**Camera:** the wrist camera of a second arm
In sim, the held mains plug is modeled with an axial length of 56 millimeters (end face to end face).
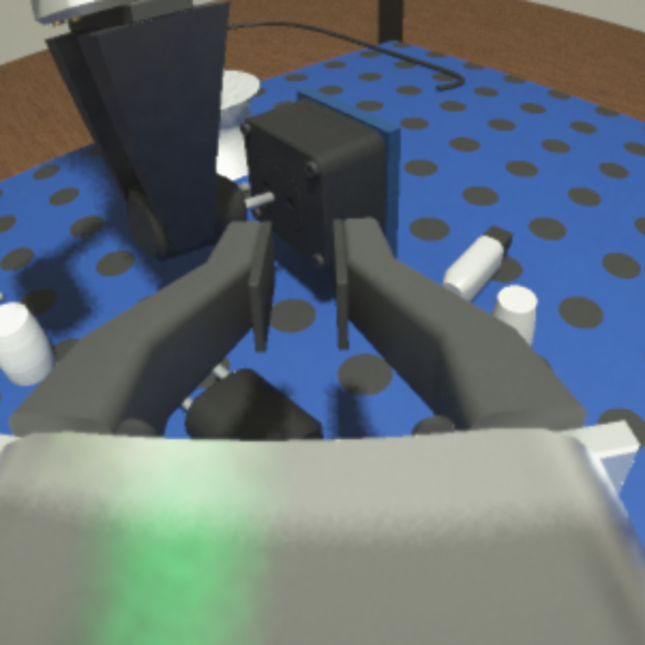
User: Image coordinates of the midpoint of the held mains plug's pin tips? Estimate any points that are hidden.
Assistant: x=259, y=192
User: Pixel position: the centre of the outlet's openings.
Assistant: x=277, y=194
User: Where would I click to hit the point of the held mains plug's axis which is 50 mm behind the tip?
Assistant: x=153, y=223
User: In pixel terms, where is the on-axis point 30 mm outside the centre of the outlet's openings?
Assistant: x=218, y=220
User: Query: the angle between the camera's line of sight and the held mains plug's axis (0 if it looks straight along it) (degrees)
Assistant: 61 degrees
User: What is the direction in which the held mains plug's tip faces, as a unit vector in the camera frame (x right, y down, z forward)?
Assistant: [0.75, -0.26, 0.61]
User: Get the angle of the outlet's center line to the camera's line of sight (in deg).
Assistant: 64 degrees
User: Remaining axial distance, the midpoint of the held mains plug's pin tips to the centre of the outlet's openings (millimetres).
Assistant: 7.0 mm
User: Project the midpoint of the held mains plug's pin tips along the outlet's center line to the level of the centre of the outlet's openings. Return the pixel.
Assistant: x=273, y=186
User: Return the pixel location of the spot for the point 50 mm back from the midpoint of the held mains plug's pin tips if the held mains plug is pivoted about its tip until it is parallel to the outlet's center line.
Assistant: x=156, y=237
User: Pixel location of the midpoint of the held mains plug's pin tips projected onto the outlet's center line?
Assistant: x=264, y=200
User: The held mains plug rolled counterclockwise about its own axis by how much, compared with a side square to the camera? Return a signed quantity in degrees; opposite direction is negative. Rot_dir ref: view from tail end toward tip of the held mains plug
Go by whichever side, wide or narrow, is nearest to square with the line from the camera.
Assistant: -21
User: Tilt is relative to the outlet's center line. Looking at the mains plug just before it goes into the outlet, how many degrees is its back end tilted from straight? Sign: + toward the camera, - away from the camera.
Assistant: +5°
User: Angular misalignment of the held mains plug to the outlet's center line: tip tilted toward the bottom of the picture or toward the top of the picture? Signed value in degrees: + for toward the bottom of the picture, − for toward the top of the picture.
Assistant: 6
